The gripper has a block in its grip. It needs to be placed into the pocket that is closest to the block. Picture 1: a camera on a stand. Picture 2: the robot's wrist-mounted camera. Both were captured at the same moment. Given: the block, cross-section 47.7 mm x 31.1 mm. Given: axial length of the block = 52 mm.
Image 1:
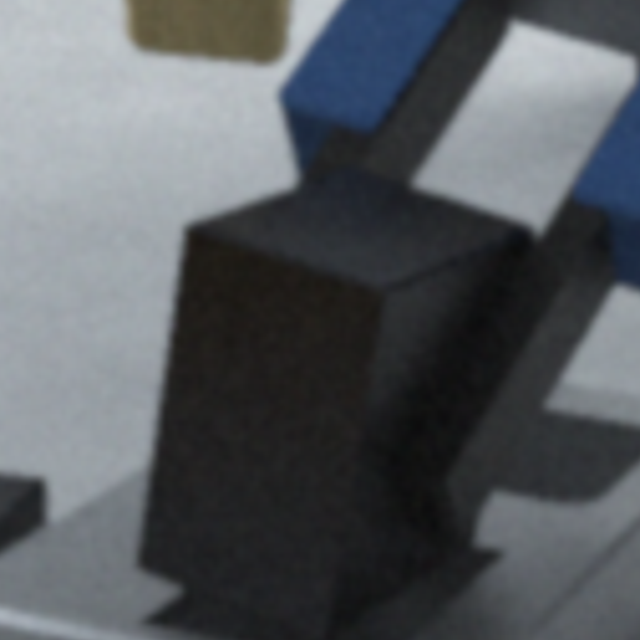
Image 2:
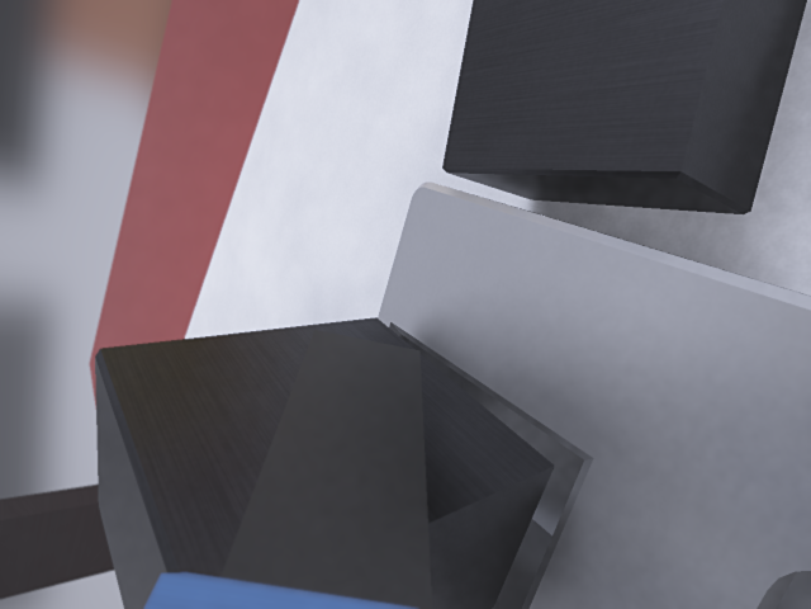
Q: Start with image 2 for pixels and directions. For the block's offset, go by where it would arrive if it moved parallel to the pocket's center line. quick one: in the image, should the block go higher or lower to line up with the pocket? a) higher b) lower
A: b
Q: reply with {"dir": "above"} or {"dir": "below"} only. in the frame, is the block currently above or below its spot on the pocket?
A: {"dir": "above"}
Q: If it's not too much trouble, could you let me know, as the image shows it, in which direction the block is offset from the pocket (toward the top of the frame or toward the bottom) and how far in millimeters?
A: Toward the top of the frame, 2.9 mm
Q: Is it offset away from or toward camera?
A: Toward
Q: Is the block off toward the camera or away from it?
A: toward
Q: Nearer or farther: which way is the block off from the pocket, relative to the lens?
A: Nearer
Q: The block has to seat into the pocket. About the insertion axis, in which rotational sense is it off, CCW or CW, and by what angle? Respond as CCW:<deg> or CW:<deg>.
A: CW:5
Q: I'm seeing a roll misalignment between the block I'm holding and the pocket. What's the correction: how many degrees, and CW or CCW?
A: 5° CCW
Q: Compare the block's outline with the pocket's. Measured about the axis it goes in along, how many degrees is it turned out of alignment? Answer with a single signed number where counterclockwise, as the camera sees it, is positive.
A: -5 degrees
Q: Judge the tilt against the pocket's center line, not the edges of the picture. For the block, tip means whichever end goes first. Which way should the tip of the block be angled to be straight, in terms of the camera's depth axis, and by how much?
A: Away from the camera, 5°
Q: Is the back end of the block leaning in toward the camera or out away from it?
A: away
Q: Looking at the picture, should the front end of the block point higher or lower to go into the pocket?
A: lower
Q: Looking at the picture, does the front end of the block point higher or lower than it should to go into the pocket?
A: higher
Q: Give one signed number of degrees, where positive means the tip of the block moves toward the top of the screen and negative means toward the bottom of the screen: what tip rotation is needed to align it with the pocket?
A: -6
